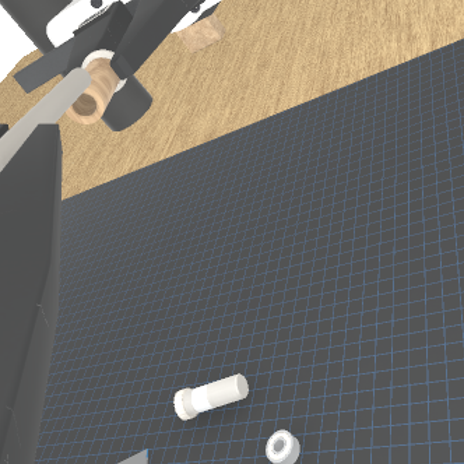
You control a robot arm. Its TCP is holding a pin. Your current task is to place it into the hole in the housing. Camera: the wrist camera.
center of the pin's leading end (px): (80,78)
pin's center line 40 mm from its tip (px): (9,150)
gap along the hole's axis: 0.4 mm
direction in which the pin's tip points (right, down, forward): [0.07, -0.42, 0.91]
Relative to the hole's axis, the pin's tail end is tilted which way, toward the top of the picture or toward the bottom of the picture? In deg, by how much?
down, 0.3 deg
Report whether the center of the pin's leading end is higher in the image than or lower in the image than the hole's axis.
higher
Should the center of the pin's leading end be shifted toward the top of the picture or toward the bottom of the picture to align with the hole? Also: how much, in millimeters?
down, 7.4 mm
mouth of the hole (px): (83,105)
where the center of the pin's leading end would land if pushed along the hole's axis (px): (80,77)
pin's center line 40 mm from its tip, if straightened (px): (30,149)
